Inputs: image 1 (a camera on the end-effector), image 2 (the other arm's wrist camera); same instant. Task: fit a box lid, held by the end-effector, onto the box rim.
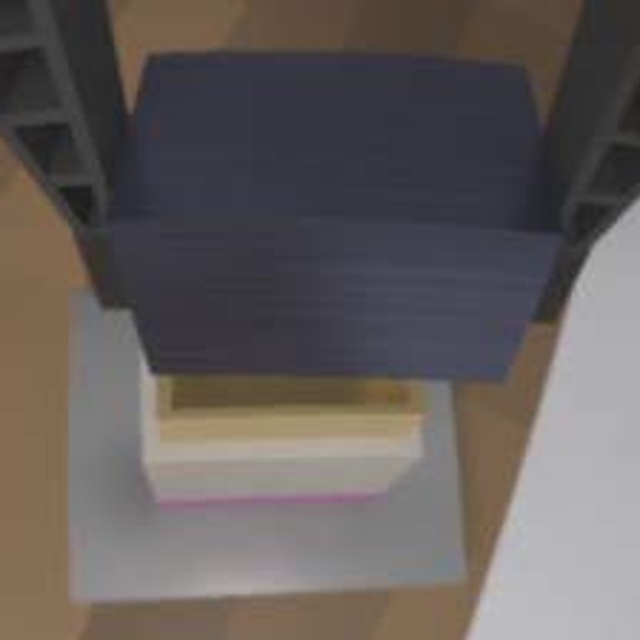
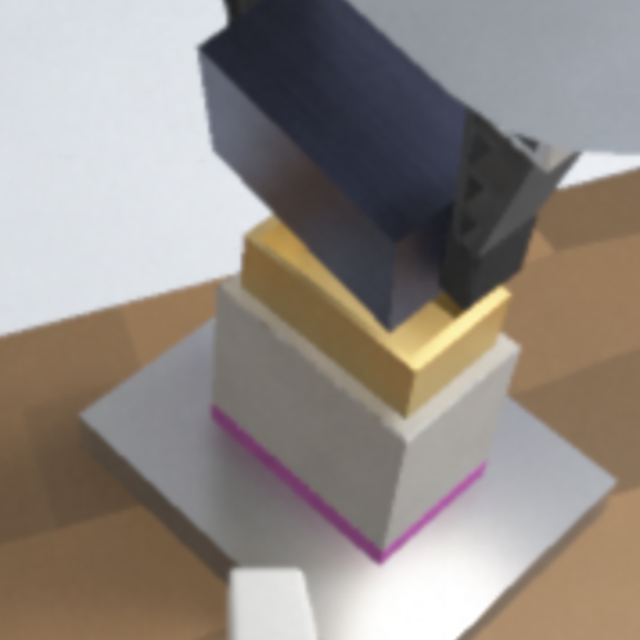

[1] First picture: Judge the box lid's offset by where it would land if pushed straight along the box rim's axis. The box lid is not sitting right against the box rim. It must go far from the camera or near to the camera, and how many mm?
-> Near to the camera, by 3 mm.

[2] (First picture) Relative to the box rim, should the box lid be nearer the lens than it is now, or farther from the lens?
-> Nearer

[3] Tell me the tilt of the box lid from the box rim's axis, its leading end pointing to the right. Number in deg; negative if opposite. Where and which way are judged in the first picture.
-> 10

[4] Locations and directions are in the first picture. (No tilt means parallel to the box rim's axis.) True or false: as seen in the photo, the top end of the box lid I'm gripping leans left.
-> True

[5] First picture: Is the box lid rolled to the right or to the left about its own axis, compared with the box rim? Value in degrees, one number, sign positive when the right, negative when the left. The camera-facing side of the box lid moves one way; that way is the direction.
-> -5

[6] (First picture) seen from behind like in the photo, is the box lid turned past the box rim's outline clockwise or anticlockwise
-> clockwise

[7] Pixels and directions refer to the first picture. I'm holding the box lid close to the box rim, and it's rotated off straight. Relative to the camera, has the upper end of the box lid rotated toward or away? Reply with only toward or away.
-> away
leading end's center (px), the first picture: (329, 289)
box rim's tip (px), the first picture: (289, 339)
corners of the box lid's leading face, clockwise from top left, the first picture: (175, 212), (484, 221), (503, 385), (150, 376)
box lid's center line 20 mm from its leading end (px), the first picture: (333, 203)
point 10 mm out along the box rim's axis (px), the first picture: (295, 317)
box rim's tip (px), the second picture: (374, 263)
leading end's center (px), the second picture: (363, 190)
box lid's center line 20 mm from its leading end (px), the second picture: (365, 133)
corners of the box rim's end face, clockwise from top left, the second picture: (242, 234), (337, 168), (510, 294), (416, 371)
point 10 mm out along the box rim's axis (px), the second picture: (379, 230)
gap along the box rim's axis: 19 mm
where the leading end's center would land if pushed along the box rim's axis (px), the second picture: (354, 254)
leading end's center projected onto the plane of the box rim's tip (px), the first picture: (314, 332)

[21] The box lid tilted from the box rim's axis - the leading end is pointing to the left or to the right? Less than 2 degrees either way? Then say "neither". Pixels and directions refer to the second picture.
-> right

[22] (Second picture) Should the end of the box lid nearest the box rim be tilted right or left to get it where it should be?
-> left

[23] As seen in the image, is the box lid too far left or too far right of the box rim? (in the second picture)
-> Too far left

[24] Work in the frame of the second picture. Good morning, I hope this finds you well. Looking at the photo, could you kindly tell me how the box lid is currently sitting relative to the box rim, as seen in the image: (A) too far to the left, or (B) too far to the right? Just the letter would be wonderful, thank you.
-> A
